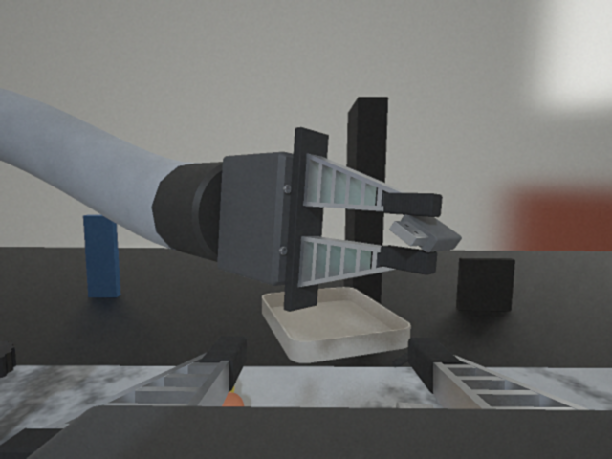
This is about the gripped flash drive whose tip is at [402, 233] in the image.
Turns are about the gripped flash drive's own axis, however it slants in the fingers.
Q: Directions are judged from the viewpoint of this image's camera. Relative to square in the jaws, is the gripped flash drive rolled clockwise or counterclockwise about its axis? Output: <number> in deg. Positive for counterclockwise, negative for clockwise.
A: -29.7

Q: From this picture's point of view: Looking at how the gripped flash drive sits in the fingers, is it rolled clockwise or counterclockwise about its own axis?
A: Clockwise
